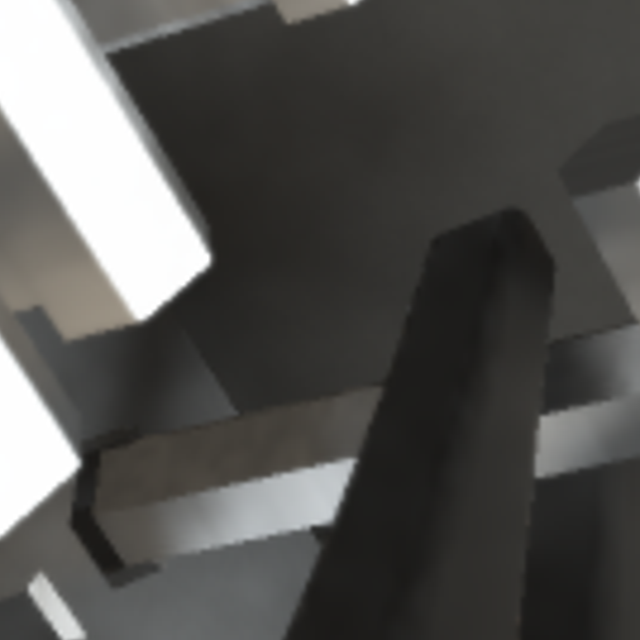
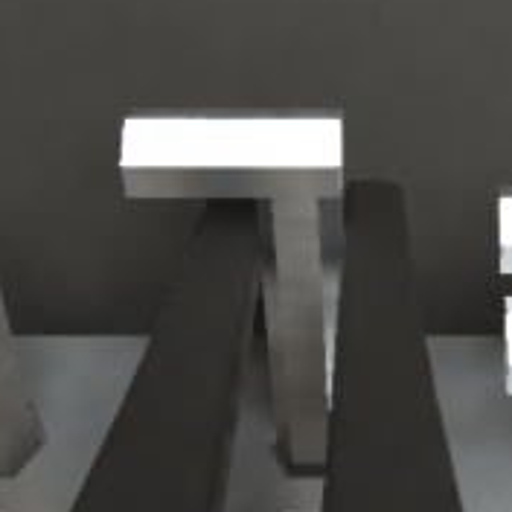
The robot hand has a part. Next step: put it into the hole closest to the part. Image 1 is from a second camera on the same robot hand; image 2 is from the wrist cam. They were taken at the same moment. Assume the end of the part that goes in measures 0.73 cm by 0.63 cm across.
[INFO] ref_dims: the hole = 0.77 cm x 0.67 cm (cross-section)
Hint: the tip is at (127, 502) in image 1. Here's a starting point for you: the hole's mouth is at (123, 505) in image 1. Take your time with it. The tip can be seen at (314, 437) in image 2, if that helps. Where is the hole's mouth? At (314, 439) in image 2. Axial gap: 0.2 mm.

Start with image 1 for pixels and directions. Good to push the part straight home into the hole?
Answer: Yes. It's lined up and straight, so push it straight in.
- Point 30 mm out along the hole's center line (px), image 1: (588, 401)
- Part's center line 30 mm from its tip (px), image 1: (592, 397)
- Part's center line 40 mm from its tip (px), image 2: (294, 136)
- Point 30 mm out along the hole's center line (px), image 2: (300, 225)
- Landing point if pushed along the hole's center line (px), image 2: (314, 438)
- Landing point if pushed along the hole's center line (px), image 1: (125, 503)
